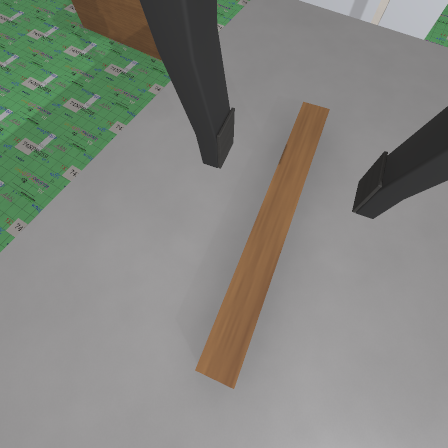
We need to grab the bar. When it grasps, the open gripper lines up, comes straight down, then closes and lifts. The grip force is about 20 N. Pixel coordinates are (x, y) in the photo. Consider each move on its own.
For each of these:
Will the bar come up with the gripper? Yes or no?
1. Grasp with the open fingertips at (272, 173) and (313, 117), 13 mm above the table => No
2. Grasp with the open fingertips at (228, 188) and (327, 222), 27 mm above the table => No
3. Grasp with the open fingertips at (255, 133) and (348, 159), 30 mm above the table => No
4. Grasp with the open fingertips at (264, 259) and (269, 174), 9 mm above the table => No
